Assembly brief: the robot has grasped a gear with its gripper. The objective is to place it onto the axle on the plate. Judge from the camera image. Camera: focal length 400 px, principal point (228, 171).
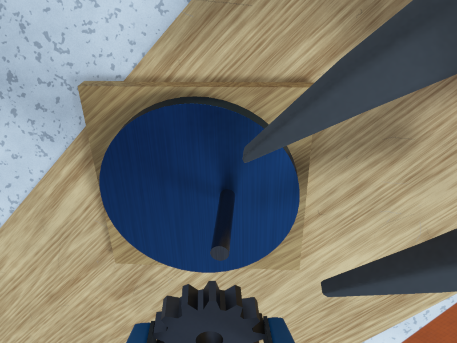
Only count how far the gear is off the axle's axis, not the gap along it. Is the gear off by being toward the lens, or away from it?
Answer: Toward the lens, 4.6 mm.
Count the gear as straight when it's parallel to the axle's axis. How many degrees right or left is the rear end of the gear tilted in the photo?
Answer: 7° right.
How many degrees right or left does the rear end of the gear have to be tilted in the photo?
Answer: 7° left.
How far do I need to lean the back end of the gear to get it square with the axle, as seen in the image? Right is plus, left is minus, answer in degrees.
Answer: -7°
